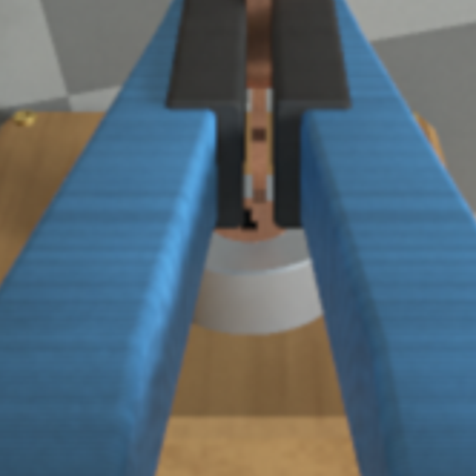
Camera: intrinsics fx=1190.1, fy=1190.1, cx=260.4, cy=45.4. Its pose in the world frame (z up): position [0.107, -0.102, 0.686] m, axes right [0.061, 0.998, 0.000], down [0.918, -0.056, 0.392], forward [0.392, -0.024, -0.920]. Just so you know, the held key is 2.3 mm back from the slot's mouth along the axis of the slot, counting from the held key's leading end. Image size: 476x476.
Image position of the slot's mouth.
(249,219)
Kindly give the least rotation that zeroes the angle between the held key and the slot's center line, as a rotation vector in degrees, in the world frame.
[1, 13, 0]
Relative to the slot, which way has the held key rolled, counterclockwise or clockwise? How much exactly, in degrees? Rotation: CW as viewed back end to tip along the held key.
Hard to tell from this view: somewhere between 24 deg clockwise and 5 deg counterclockwise. I'd look again from closer, or from another side.
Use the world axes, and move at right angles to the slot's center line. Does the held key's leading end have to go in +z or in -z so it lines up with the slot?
-z
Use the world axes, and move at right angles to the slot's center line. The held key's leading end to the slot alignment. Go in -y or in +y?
-y
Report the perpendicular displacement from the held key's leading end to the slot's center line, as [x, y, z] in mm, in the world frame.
[-0.1, -1.4, -3.8]
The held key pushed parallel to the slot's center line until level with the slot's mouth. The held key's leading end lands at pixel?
(259,233)
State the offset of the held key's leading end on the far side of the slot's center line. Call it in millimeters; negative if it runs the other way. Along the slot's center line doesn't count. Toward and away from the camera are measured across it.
-3.8
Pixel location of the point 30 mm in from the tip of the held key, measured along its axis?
(259,14)
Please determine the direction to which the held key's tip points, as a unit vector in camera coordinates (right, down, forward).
[0.00, 0.98, 0.17]
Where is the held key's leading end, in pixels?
(259,219)
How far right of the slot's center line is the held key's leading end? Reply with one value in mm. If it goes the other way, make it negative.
+1.4
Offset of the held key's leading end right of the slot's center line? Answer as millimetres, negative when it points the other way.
+1.4
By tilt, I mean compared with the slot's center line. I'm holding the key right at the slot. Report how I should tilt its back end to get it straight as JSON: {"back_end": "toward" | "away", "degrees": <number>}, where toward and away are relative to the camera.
{"back_end": "toward", "degrees": 13}
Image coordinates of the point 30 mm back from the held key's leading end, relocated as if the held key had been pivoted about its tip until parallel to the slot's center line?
(259,27)
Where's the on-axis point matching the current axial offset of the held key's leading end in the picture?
(249,205)
